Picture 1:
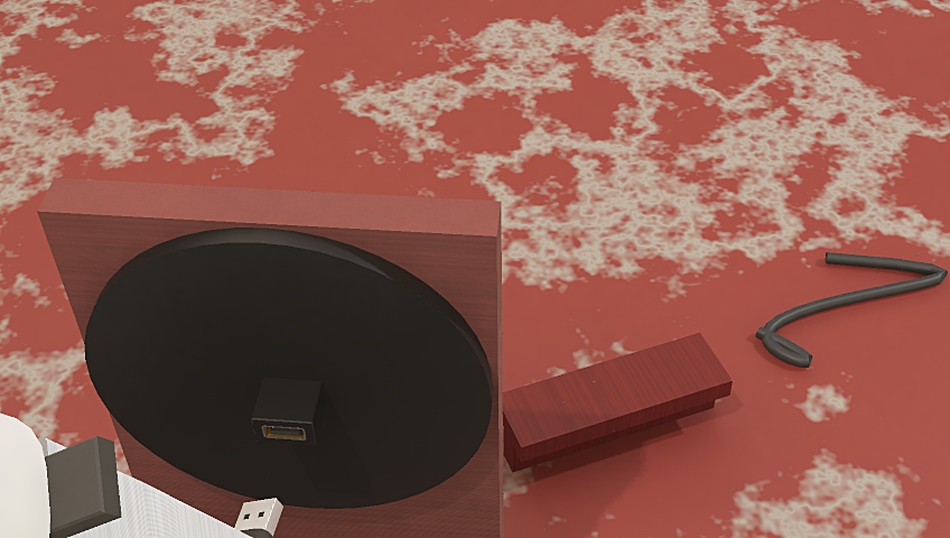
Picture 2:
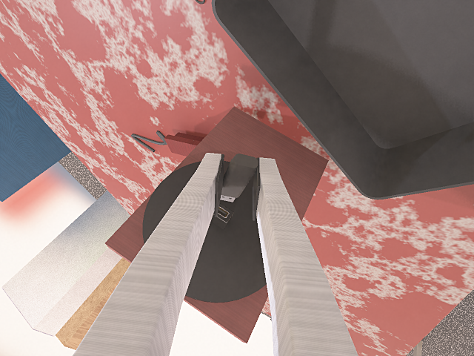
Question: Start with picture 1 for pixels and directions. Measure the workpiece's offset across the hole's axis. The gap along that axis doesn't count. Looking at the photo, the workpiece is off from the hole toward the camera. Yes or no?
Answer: Yes
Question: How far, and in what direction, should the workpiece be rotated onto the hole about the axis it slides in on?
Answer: 25 degrees clockwise
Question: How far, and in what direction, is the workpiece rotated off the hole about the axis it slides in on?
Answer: 25 degrees counterclockwise
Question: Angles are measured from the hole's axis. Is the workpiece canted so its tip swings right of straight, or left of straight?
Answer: Right
